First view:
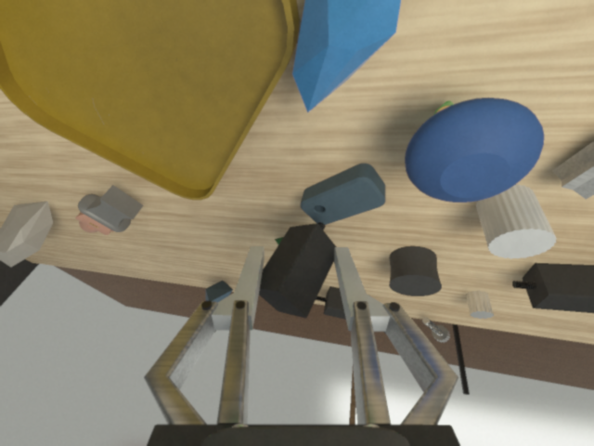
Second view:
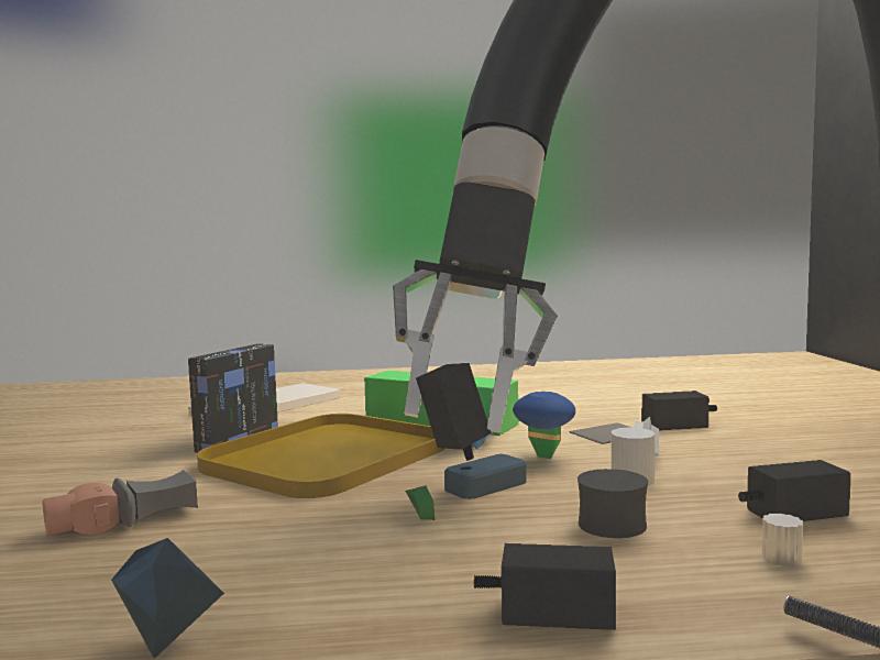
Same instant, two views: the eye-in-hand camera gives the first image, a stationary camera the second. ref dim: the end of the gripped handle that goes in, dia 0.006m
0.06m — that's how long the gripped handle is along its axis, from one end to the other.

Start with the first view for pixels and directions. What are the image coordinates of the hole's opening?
(319, 209)

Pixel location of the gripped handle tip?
(321, 224)

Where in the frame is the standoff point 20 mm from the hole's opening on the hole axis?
(314, 233)

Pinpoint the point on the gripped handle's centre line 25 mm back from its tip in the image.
(305, 253)

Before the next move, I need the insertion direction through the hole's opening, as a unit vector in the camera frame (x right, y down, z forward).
[0.20, -0.78, 0.59]

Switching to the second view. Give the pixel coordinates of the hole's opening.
(465, 467)

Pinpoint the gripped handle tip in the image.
(470, 458)

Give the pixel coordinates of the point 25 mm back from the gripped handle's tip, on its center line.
(458, 422)

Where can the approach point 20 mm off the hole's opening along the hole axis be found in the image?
(465, 437)

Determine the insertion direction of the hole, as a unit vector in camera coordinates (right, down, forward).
[0.03, 0.99, 0.13]

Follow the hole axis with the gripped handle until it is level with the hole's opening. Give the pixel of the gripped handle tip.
(470, 470)

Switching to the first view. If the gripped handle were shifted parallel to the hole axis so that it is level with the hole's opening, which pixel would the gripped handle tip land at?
(323, 216)

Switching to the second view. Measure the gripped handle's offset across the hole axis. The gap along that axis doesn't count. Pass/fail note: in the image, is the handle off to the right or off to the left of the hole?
Off to the right

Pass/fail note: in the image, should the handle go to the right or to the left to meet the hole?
To the left

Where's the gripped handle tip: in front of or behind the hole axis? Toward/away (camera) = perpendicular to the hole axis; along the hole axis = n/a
In front

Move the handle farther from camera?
Yes

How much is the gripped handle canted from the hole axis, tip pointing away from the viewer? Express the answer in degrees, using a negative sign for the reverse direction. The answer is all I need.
1

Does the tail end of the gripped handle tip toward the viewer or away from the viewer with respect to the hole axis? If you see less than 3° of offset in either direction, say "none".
none

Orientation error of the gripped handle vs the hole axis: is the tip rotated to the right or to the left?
Right

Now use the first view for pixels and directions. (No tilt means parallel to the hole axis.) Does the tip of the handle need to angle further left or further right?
Further left

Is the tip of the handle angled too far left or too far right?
Too far right
